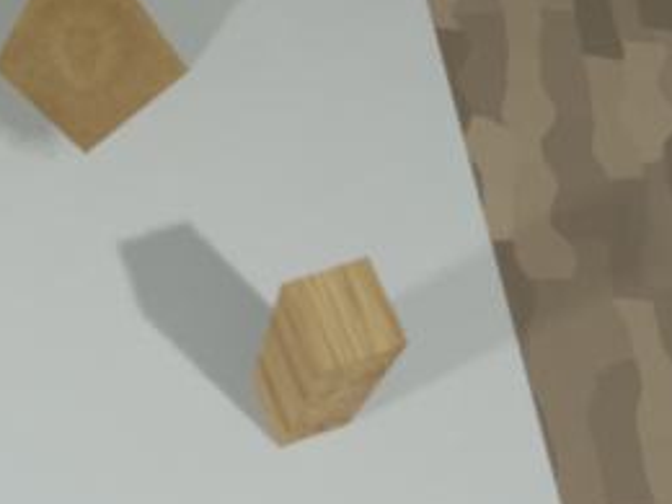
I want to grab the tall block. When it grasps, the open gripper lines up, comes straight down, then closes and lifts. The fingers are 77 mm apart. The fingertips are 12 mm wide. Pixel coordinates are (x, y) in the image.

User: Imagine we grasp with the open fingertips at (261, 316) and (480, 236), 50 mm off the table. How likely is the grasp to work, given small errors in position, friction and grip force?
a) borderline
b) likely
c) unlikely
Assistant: c
